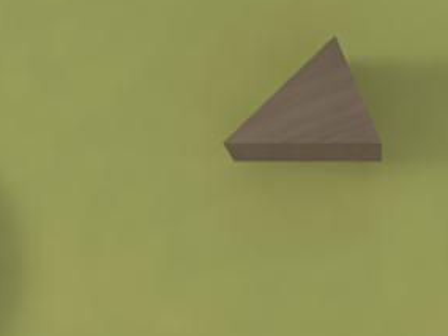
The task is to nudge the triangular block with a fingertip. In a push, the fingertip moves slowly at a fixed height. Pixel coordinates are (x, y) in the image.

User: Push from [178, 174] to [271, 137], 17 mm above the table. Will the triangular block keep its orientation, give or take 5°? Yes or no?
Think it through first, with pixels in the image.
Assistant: In the image, it goes mostly right.
The center of mass is at [315, 117].
The push's line passes through the center of mass.
Pushing right, through the center of mass, slides it with almost no turn.
Answer: Yes
